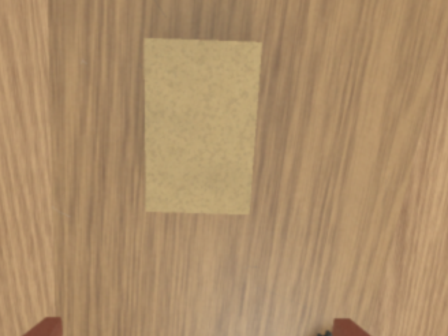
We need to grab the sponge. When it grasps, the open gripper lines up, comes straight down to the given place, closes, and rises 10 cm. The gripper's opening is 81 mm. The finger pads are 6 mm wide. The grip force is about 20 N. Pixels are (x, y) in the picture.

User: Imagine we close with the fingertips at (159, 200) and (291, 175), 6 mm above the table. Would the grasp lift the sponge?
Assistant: No.
